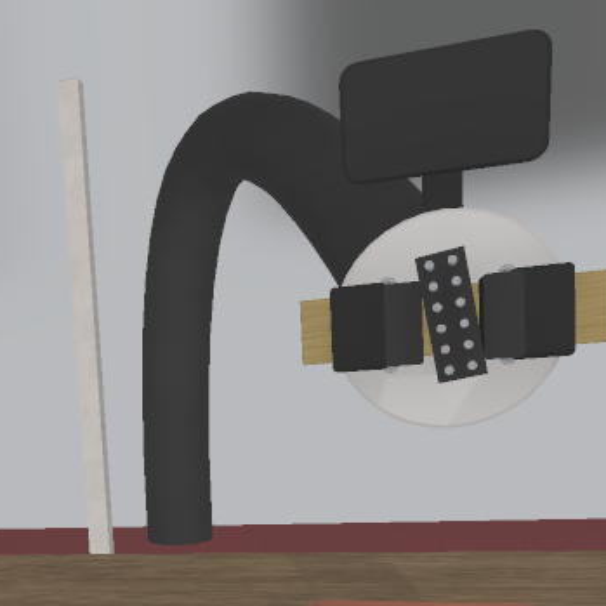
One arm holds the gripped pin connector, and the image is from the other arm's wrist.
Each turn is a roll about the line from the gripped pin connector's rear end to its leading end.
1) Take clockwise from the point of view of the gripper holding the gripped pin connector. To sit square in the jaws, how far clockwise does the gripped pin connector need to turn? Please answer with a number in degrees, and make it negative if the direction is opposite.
-9
